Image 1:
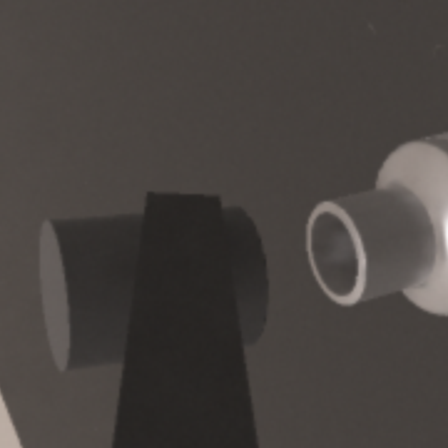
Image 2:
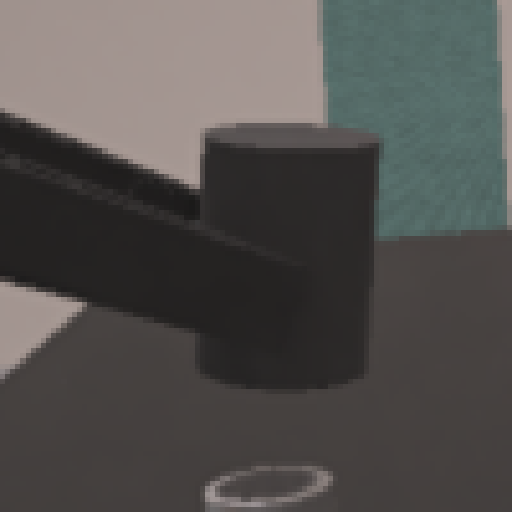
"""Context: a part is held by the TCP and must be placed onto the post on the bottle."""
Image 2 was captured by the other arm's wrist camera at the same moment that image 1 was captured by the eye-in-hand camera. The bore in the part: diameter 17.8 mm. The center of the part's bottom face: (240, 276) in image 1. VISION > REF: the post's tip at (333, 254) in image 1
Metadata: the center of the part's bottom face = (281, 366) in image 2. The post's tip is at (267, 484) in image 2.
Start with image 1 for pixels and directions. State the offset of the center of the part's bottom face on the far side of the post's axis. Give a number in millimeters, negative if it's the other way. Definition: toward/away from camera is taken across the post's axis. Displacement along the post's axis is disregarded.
4
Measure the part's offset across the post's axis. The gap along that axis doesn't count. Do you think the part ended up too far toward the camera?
No
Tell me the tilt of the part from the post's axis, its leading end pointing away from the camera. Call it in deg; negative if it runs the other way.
-3
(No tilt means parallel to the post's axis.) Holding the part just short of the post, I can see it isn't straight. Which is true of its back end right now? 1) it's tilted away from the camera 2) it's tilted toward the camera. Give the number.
1
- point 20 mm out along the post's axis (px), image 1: (220, 284)
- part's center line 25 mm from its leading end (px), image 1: (83, 292)
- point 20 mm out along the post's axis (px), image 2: (249, 330)
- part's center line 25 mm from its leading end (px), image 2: (289, 171)
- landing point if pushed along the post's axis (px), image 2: (293, 475)
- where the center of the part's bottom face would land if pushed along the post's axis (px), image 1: (319, 255)
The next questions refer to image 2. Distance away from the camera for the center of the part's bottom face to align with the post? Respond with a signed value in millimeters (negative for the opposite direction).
-3
